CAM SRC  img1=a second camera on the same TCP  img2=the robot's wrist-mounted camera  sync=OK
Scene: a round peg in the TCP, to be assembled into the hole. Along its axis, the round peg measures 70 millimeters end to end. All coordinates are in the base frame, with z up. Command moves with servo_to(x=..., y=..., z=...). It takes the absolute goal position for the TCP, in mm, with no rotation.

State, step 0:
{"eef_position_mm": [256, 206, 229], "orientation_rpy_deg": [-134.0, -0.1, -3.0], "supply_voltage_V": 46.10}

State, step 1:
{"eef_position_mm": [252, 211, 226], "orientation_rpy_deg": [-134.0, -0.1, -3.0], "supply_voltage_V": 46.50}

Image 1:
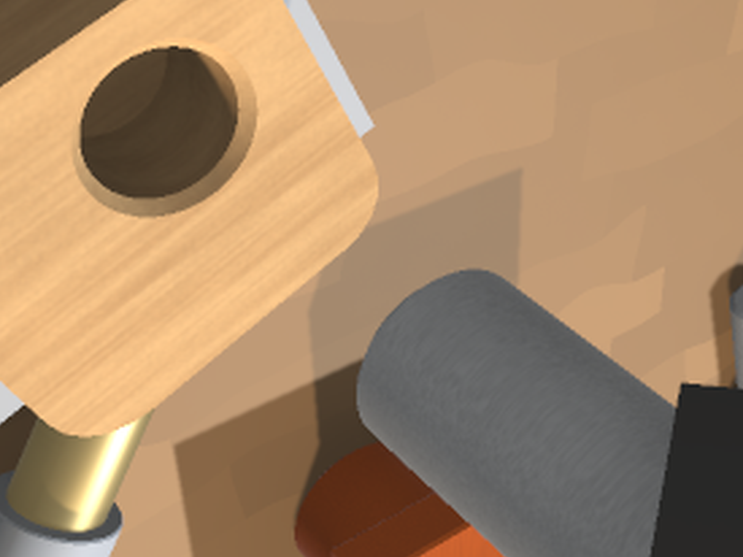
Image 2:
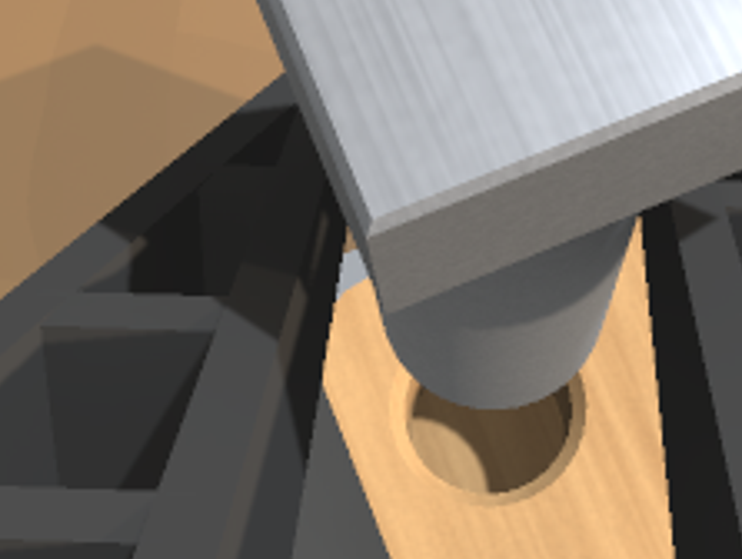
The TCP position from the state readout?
[252, 211, 226]
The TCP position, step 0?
[256, 206, 229]
